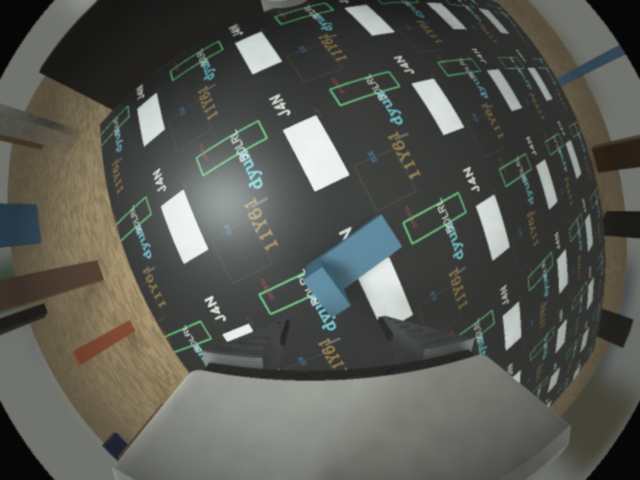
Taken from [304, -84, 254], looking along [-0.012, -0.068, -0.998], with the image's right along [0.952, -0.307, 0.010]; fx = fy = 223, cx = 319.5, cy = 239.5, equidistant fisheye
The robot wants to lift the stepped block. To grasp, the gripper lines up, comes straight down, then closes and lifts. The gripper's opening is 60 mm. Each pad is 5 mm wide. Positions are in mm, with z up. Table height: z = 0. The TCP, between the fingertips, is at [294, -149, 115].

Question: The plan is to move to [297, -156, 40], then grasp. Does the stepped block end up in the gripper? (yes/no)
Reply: yes

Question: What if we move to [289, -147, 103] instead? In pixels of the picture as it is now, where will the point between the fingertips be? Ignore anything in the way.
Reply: [325, 315]

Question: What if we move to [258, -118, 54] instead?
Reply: [282, 275]

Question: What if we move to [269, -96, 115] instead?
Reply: [272, 260]

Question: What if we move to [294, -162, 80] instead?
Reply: [335, 317]
